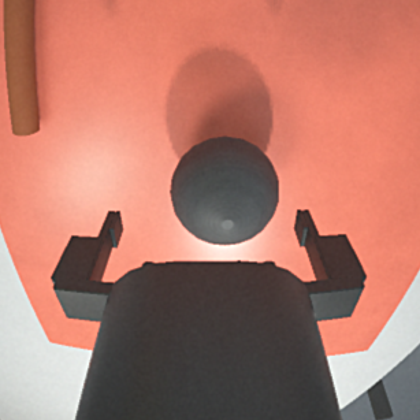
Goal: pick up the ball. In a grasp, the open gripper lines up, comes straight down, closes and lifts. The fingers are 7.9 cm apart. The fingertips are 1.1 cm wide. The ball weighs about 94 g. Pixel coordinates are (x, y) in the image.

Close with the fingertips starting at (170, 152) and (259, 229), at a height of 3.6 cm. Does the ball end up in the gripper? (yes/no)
yes
